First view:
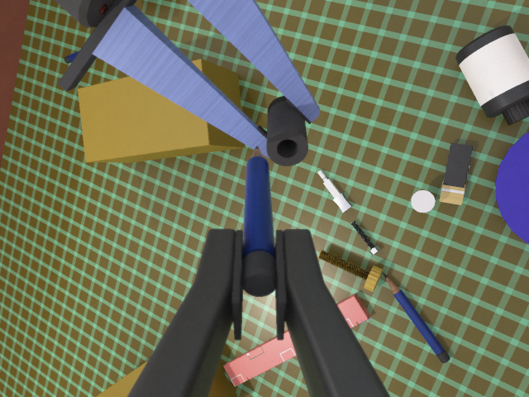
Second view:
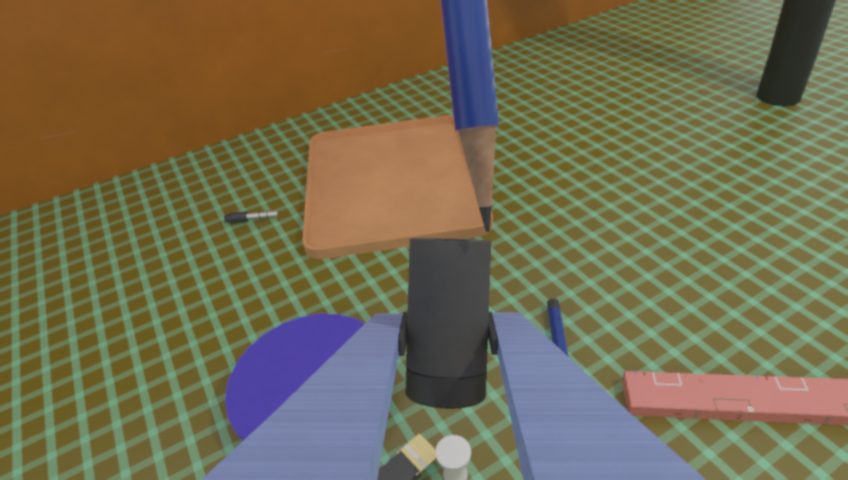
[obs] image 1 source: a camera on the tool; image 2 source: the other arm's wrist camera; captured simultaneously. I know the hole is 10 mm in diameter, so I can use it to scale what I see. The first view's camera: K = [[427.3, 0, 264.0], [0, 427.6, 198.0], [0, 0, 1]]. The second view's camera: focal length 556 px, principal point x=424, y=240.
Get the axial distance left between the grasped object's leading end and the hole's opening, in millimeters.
2 mm
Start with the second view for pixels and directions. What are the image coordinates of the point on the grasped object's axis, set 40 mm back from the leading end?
x=467, y=42
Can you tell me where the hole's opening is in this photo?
x=450, y=239
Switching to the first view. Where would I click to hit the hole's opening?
x=287, y=148
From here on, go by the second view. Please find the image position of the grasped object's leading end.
x=487, y=231
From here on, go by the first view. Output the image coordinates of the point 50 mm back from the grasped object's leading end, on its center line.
x=258, y=198
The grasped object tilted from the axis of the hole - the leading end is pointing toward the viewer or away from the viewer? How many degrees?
Away, 9.3°
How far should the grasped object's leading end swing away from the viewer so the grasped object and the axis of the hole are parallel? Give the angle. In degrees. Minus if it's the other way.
-9.3
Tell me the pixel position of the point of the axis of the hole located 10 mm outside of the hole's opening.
x=288, y=160
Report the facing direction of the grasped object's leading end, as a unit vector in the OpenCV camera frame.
[-0.02, -0.47, 0.88]
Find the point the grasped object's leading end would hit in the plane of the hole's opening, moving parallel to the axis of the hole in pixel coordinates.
x=257, y=144
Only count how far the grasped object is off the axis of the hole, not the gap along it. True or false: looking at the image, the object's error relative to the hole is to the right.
False
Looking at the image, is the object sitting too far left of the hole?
Yes
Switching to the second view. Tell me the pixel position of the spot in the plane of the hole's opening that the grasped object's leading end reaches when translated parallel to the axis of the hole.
x=487, y=242
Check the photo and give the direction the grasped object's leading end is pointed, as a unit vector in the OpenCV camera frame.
[0.12, 0.99, 0.11]
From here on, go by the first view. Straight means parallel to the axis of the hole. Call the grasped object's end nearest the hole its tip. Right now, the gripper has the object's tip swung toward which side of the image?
Left
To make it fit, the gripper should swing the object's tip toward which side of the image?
Right
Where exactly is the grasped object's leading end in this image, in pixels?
x=257, y=147
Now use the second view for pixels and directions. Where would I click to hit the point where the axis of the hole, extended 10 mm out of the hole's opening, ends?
x=451, y=197
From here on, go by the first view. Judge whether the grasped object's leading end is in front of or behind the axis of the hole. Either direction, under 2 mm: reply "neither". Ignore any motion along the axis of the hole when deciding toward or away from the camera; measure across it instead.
In front
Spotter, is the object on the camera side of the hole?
Yes
